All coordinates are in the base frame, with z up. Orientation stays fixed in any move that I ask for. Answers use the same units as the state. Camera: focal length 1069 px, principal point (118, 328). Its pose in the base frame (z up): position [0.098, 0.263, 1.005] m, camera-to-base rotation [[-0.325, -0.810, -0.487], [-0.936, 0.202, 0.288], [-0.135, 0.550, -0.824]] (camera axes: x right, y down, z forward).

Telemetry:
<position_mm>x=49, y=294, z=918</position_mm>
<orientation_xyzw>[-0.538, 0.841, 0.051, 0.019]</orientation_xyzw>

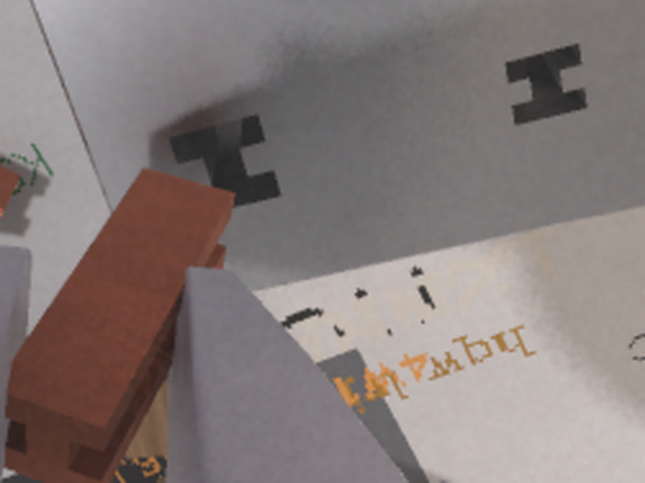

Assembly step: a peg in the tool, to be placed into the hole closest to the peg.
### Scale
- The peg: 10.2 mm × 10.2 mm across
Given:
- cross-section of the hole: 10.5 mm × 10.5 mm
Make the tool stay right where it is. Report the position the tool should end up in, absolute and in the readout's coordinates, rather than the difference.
x=49, y=294, z=918
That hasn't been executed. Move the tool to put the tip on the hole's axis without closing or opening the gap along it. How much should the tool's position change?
x=0, y=-4, z=0
